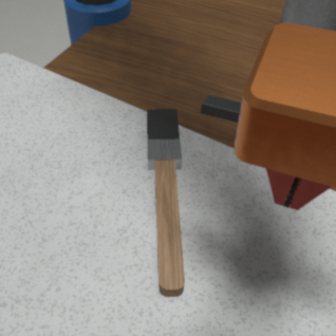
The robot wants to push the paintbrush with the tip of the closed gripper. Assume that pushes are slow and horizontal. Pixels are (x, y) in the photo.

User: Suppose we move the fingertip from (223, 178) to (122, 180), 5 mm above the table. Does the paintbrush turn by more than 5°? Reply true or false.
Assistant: true
